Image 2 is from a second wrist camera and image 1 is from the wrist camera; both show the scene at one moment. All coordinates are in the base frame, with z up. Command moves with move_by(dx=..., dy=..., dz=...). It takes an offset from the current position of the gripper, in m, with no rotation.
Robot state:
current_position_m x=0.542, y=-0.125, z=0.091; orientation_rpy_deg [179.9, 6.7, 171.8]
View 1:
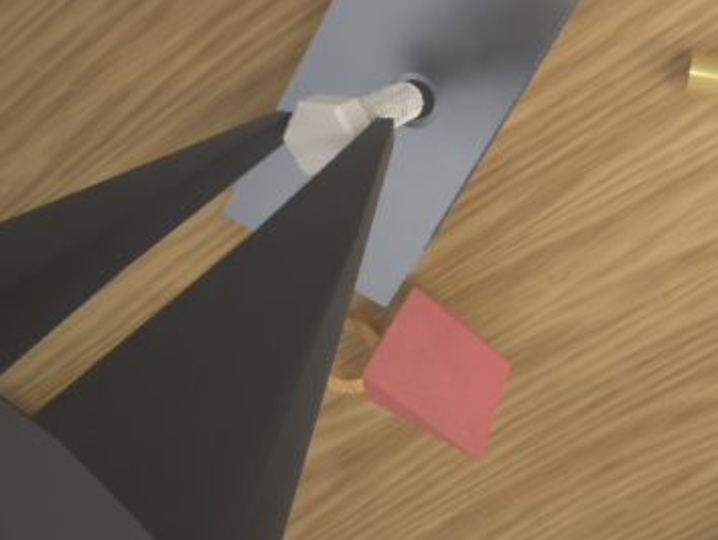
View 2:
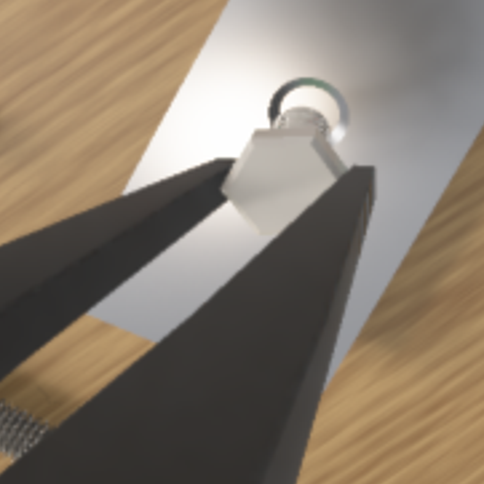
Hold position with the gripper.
move_by(dx=0.000, dy=0.000, dz=0.000)
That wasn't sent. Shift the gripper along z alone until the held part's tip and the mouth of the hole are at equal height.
move_by(dx=0.000, dy=0.000, dz=-0.005)
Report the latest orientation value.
[179.9, 6.7, 171.8]
